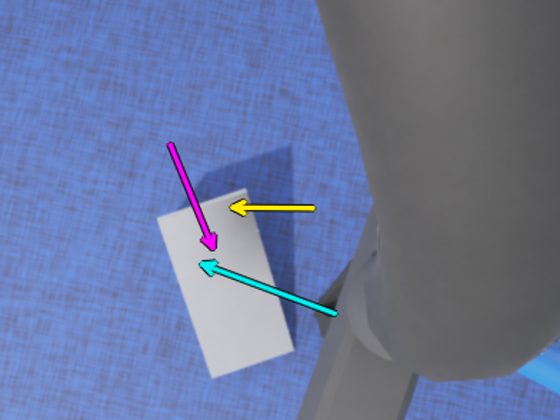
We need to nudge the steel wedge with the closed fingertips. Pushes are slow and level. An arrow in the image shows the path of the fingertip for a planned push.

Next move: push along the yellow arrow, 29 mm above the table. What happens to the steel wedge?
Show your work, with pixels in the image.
The push goes from (313, 208) to (232, 207).
In the image, it goes mostly left.
The center of mass is at (220, 265).
The push's line passes above the center of mass.
Pushing left, above the center of mass, turns it counterclockwise.
Answer: It slides, and turns counterclockwise by about 20° (seen from above).
